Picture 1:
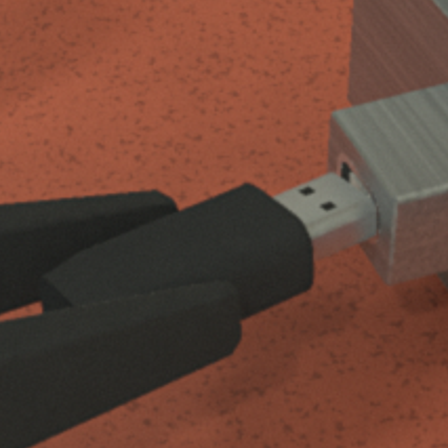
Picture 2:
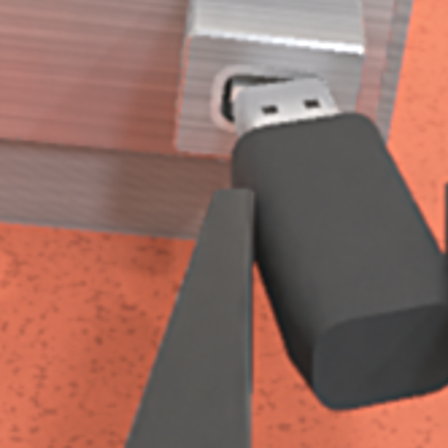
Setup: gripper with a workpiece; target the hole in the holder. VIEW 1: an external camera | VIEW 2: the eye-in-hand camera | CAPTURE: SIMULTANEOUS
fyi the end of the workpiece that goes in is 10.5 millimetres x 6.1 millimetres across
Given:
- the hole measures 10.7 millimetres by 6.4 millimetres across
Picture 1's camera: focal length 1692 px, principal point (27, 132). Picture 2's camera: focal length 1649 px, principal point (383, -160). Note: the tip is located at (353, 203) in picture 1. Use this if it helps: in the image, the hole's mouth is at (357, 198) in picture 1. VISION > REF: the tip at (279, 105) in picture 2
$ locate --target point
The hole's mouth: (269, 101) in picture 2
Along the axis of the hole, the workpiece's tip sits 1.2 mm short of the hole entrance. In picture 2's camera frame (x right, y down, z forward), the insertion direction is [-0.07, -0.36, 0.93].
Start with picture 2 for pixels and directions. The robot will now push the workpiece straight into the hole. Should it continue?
No. Swing the workpiece's tail end 12° left, pivoting on its tip. Turn it 9° clockwise, as seen from its tail end. Shift the workpiece 1.2 mm left. Then guide it straight in.
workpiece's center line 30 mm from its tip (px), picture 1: (161, 286)
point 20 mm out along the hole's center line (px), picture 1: (217, 234)
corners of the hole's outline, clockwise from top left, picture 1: (342, 155), (377, 205), (374, 241), (339, 191)
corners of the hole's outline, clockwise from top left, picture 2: (225, 71), (321, 81), (312, 131), (218, 121)
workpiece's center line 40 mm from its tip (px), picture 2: (378, 331)
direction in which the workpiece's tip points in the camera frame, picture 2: [-0.28, -0.36, 0.89]
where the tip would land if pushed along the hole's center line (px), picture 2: (279, 99)
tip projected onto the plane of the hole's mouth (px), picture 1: (361, 201)
